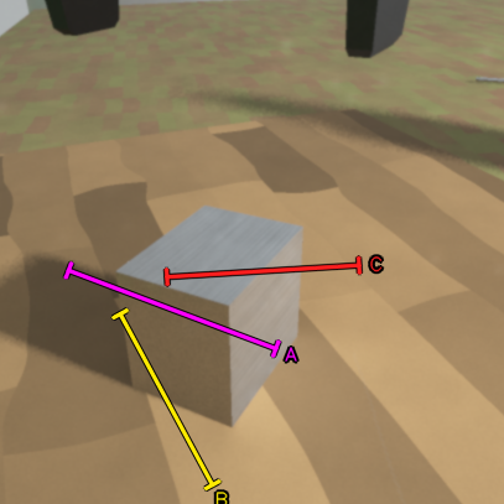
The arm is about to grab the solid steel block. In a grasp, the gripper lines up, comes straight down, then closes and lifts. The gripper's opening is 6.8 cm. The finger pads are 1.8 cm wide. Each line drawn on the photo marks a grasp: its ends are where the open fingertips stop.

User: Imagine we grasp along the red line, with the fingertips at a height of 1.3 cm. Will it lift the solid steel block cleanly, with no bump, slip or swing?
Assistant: No.
